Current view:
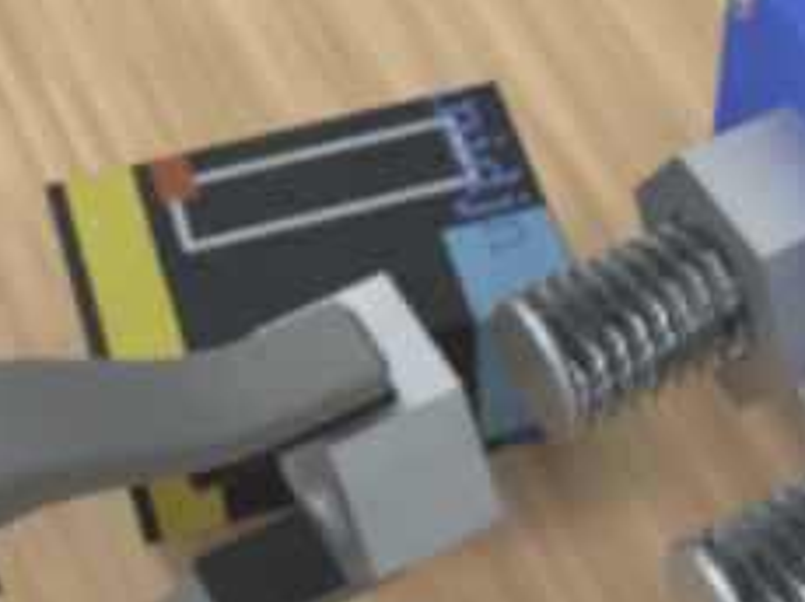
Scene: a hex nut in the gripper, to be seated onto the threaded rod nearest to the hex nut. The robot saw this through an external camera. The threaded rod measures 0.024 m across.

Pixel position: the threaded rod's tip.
[530, 371]

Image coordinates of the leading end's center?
[430, 404]

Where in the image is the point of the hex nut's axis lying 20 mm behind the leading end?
[308, 463]

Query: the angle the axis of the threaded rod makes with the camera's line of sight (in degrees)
73°

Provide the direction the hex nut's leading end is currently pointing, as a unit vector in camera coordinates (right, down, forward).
[0.86, -0.43, 0.28]

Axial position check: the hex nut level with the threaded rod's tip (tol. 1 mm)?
no

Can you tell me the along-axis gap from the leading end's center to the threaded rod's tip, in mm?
15.2 mm

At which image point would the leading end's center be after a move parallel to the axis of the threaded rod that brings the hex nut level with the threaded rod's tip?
[520, 362]

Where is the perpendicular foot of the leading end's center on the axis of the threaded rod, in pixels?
[440, 413]

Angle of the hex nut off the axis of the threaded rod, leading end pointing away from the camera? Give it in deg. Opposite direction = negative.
-1

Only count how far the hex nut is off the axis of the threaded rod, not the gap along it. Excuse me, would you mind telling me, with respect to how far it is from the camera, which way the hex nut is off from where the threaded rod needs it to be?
Too far from the camera

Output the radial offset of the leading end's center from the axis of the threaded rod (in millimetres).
3.3 mm
